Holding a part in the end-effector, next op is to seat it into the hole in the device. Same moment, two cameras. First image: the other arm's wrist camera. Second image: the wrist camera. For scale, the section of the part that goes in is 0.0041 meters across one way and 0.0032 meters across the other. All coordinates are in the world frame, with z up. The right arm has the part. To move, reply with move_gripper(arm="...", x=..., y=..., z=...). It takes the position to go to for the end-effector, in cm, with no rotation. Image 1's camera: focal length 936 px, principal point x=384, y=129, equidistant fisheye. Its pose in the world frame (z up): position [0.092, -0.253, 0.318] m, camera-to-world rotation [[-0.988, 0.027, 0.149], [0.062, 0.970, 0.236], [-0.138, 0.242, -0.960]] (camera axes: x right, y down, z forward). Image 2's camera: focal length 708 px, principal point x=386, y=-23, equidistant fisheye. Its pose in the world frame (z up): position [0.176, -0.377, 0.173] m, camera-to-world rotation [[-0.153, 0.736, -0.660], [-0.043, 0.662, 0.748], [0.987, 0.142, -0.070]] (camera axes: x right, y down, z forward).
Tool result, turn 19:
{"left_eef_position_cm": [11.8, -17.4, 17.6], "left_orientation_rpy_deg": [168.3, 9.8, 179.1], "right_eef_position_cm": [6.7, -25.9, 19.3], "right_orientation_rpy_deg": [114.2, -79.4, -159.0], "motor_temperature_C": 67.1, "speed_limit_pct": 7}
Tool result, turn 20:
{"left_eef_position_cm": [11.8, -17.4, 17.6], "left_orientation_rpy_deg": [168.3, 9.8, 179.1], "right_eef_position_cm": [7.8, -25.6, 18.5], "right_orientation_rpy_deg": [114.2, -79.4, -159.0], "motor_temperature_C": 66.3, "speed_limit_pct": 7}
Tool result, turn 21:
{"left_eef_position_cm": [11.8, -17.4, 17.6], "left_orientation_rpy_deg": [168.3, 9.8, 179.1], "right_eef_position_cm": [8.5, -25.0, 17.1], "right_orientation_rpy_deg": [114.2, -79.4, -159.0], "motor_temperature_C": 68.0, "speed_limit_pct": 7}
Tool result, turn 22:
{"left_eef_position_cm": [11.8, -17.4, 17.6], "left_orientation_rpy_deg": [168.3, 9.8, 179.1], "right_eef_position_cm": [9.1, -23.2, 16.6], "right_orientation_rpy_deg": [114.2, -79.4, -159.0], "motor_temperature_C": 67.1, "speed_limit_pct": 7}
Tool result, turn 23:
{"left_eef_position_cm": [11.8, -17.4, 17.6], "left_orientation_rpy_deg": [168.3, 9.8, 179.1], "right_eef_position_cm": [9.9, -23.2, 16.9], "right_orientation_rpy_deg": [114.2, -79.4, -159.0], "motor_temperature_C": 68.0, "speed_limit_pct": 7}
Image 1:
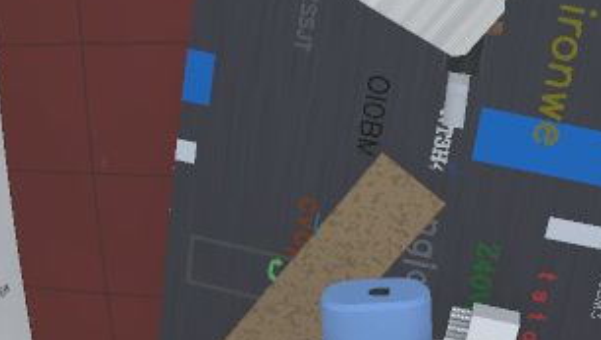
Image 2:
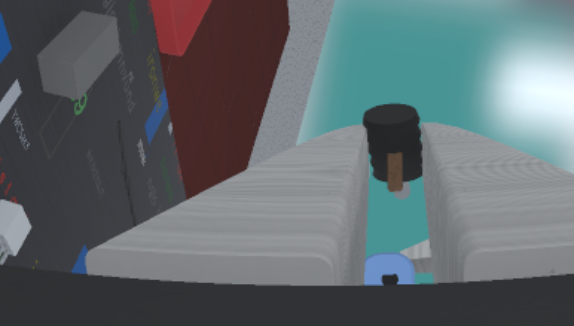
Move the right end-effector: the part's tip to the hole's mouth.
move_gripper(arm="right", x=11.3, y=-20.3, z=16.9)
